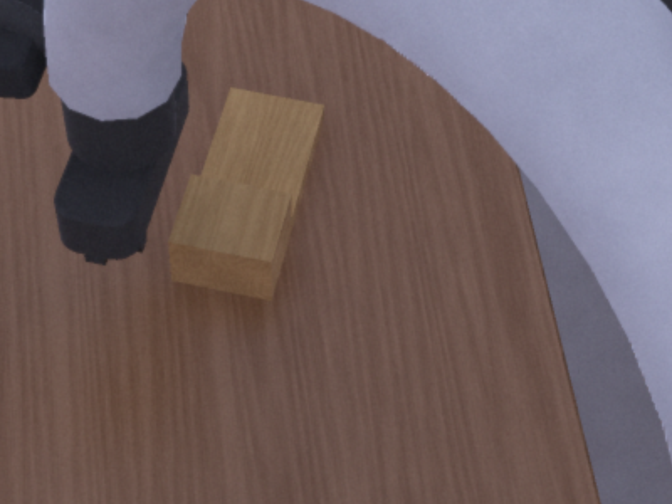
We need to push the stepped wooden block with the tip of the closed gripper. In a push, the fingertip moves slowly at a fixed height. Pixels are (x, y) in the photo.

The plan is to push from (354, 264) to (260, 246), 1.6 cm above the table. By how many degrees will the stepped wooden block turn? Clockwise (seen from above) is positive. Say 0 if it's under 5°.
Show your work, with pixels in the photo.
In the photo, it goes mostly left.
The center of mass is at (243, 204).
The push's line passes below the center of mass.
Pushing left, below the center of mass, turns it clockwise.
Answer: 11
